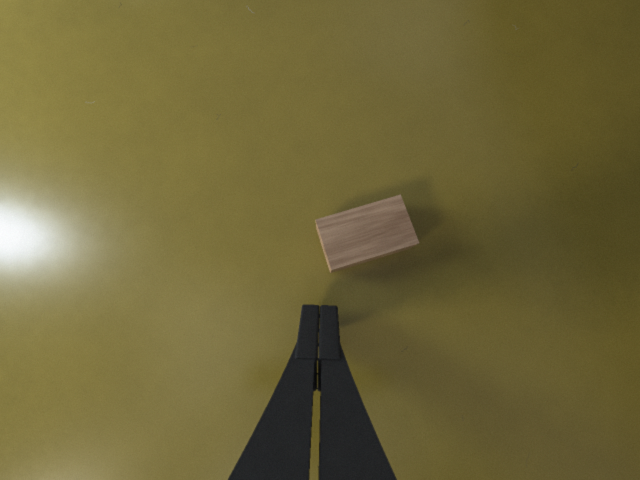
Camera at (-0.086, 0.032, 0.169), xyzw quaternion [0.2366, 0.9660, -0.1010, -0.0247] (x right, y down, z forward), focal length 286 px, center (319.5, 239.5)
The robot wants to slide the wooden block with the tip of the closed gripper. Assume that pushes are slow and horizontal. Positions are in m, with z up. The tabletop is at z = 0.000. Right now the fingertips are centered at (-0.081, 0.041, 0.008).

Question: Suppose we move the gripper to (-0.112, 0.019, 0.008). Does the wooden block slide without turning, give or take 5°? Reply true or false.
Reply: false
